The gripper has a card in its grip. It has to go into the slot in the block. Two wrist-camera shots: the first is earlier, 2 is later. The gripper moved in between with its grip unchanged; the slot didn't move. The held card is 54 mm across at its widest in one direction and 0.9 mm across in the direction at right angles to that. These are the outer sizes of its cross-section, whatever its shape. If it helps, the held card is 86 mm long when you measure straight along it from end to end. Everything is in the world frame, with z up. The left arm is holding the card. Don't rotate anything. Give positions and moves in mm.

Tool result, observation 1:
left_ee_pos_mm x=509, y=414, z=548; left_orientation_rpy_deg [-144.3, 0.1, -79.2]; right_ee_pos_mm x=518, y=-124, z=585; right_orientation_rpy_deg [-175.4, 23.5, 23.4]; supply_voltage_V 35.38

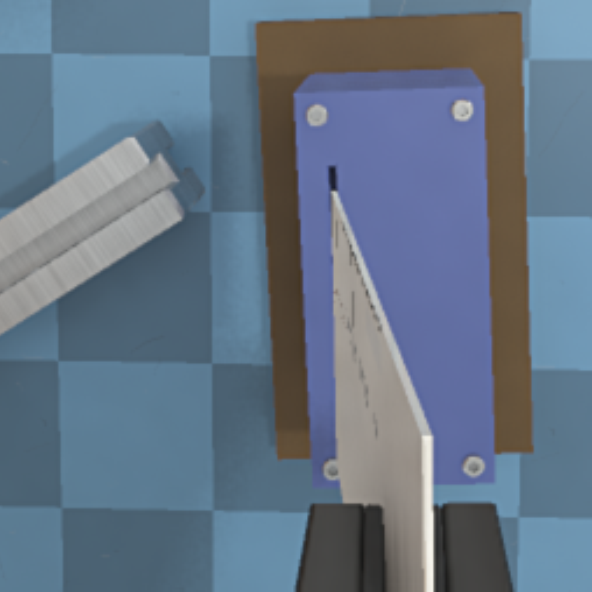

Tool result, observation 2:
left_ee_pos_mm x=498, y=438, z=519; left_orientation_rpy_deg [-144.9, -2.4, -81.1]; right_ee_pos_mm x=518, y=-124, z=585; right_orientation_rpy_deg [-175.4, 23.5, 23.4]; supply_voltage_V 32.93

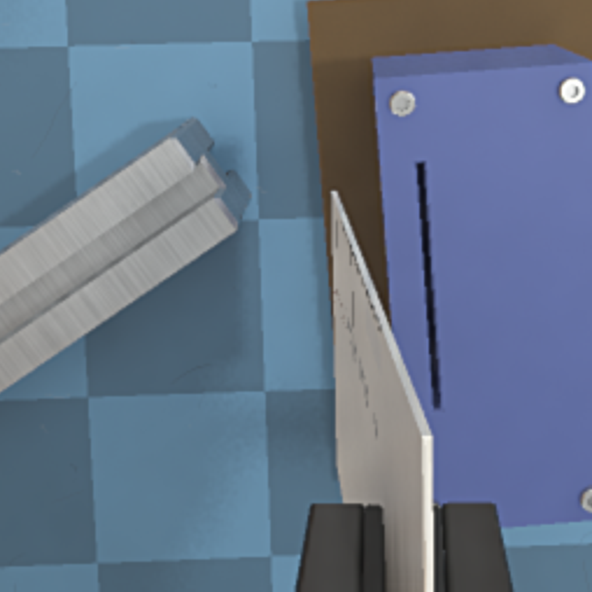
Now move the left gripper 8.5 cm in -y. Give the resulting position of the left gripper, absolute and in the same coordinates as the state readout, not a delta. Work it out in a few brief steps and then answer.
Now at x=498, y=438, z=519
Move by x=0, y=-85, z=0
x: 498 + 0 = 498
y: 438 - 85 = 353
z: 519 + 0 = 519
So: x=498, y=353, z=519
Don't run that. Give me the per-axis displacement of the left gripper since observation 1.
x=-11, y=24, z=-29
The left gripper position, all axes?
x=498, y=438, z=519
